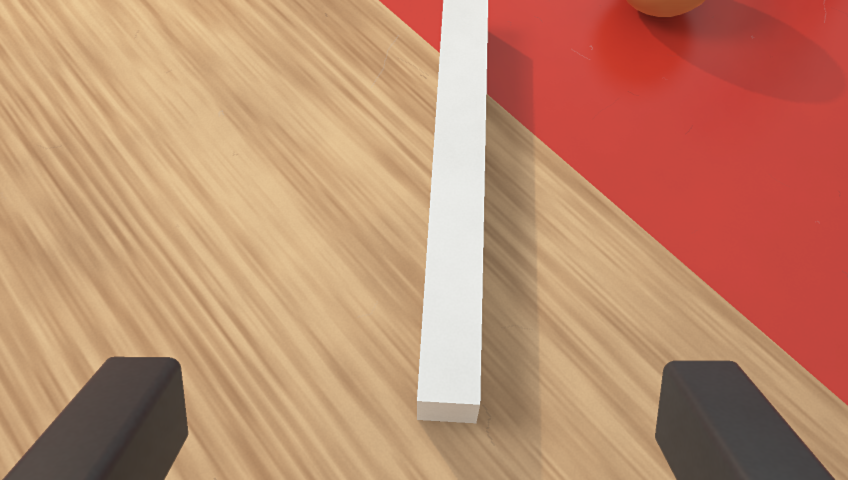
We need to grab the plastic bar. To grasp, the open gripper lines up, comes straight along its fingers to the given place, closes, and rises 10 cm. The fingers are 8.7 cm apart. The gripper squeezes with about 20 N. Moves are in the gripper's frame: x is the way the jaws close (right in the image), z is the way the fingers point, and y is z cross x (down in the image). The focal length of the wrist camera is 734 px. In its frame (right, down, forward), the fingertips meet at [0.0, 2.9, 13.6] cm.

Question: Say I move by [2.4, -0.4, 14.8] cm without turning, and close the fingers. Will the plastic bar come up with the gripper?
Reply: Yes.

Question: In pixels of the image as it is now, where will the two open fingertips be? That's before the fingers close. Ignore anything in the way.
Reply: [372, 181] and [604, 182]
